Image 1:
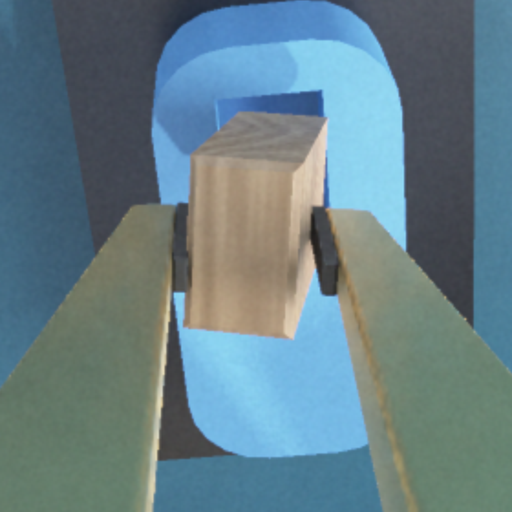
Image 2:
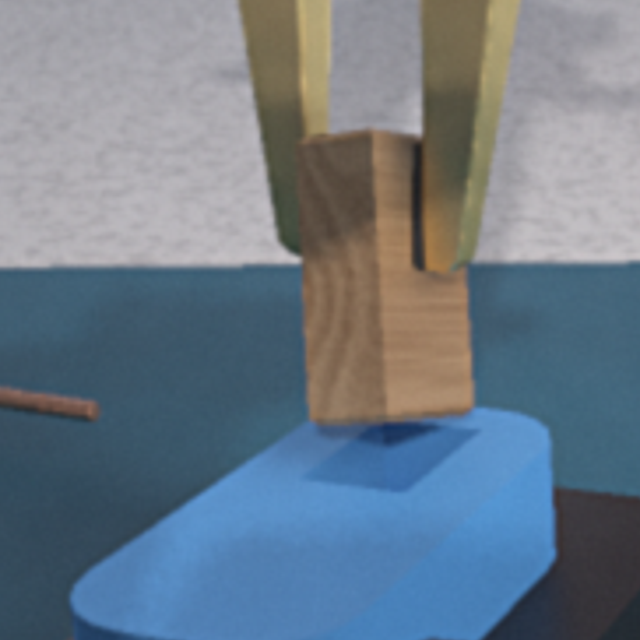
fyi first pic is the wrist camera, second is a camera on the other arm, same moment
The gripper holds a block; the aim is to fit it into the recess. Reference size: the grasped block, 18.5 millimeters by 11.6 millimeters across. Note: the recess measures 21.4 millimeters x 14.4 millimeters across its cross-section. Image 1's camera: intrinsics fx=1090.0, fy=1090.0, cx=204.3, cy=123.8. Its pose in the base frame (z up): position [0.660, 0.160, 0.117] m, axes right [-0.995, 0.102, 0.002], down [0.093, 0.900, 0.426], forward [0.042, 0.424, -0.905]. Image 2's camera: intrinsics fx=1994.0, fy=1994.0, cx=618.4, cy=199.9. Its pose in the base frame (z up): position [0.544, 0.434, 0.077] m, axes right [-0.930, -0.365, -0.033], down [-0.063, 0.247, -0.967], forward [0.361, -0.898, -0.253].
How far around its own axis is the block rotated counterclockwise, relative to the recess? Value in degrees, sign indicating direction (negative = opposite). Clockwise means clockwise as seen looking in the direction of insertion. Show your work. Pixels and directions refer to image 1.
Across its tip, its midline runs from (244, 178) to (317, 184)
Matched to the recess, that would run from (244, 183) to (317, 180)
So it's rolled about 7° clockwise
Final answer: -7
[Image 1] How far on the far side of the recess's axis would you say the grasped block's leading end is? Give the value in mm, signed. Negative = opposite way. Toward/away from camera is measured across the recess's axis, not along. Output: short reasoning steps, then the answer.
Image 1: tip at (280, 181), recess at (274, 165)
Image 2: tip at (393, 421), recess at (392, 453)
Let g be the gap along the axis, d the offset away from image 1's camera, and s the offset to the right in image 1
s ≈ 0.5 mm
In image 1 it looks 2.2 mm out along the axis: 0.46 g + 0.89 d = 2.2
In image 2 it looks 4.0 mm out along the axis: 0.93 g - 0.33 d - 0.16 s = 4.0
Solving: g = 4.4 mm, d = 0.2 mm
Final answer: 0.2
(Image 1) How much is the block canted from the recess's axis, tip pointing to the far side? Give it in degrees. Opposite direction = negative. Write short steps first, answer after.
Tip at (280, 181)
30 mm back along its center line: (248, 237)
If it were straight, that would be at (298, 313)
The difference has a component of 72.7 px to the near side
At about 7.87 px/mm, that's 72.7 / 7.87 = 9.2 mm
Its tail end leans asin(9.2 / 30) = 18° that way, so its tip points to the far side
Final answer: 18
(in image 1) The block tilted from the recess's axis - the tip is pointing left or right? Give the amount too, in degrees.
right, 8 degrees
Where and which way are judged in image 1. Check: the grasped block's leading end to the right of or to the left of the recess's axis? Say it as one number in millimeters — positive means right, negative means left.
0.5
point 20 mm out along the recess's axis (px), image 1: (284, 242)
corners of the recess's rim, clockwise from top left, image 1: (214, 99), (322, 89), (331, 228), (229, 237)
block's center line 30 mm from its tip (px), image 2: (380, 179)
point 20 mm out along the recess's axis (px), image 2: (382, 300)
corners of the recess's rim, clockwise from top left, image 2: (298, 479), (381, 418), (481, 429), (404, 493)
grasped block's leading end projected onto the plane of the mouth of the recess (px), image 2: (395, 454)
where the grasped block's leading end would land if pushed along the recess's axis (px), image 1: (278, 166)
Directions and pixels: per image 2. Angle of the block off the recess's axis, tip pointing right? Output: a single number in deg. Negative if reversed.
-1
